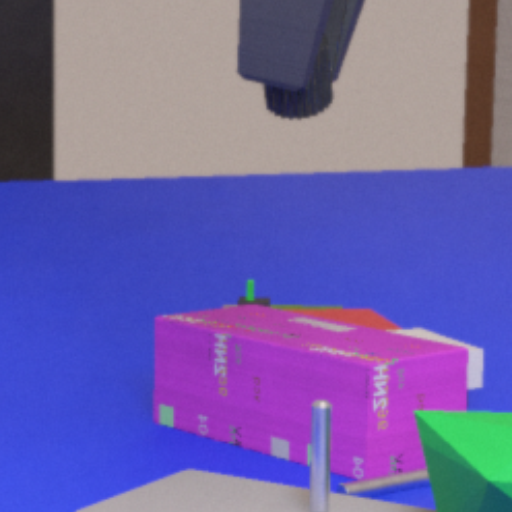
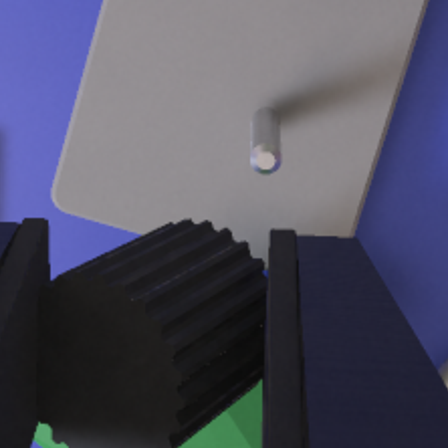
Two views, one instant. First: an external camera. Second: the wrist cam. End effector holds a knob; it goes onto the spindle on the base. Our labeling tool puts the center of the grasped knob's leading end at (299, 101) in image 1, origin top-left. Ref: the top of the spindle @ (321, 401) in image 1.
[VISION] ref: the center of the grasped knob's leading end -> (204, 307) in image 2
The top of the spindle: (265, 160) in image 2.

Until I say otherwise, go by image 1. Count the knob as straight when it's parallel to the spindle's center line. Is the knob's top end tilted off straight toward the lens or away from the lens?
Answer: Toward the lens, 28 degrees.
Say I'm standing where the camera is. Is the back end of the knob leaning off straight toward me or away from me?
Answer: Toward
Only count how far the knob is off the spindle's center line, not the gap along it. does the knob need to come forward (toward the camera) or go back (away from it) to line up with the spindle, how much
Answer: back, 4.1 mm
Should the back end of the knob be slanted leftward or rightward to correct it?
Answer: It should be slanted rightward.
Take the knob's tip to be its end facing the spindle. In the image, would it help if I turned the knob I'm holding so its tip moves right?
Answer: No
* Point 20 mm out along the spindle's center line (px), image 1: (323, 320)
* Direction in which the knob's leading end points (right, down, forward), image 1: [0.12, 0.76, 0.64]
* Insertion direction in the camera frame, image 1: [-0.01, 0.98, 0.20]
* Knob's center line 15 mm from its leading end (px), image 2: (100, 371)
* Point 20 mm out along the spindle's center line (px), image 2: (265, 198)
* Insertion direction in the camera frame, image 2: [0.02, -0.15, 0.99]
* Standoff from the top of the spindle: 73.2 mm
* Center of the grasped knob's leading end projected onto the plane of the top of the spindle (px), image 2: (230, 123)
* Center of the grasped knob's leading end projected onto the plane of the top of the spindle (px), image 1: (293, 404)
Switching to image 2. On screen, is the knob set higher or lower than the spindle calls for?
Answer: higher
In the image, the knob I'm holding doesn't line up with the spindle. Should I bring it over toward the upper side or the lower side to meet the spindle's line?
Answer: lower
